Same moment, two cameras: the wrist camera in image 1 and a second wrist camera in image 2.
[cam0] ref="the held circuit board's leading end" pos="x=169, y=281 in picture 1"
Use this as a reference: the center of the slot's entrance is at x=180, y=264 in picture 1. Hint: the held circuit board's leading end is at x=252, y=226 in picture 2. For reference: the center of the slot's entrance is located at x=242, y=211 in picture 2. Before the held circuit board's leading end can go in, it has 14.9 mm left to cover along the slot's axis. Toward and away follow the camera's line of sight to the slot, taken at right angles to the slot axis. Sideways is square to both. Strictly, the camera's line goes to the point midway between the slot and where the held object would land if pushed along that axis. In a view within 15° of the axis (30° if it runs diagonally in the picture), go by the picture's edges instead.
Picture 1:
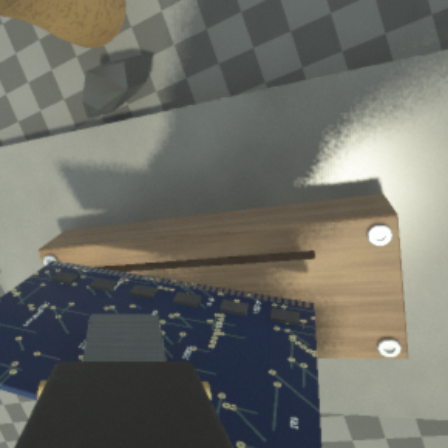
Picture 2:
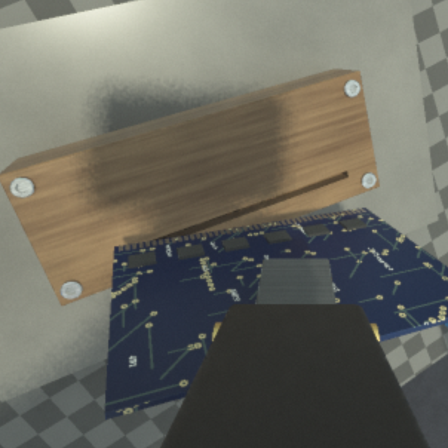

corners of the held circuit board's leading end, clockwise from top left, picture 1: x=58, y=261, x=306, y=301, x=305, y=306, x=58, y=265
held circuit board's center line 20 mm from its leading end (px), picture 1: x=151, y=308
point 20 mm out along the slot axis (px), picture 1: x=166, y=288
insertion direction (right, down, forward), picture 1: [0.35, -0.31, 0.89]
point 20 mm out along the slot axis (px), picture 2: x=256, y=231
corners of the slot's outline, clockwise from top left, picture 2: x=122, y=250, x=345, y=171, x=346, y=178, x=125, y=258
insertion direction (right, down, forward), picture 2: [-0.34, -0.24, 0.91]
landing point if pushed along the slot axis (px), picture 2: x=243, y=212
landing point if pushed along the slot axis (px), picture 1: x=180, y=263
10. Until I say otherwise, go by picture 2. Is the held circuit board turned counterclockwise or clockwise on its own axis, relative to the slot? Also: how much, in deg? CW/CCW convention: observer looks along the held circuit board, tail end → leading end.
clockwise, 12.9°
